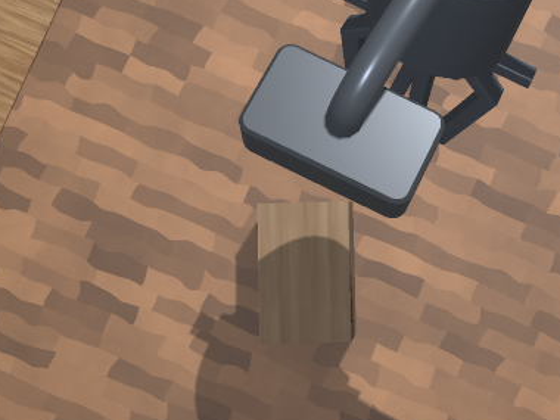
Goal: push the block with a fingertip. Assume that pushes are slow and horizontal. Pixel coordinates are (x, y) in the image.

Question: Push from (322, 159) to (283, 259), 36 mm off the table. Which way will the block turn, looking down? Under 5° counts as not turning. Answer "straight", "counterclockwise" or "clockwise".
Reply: counterclockwise
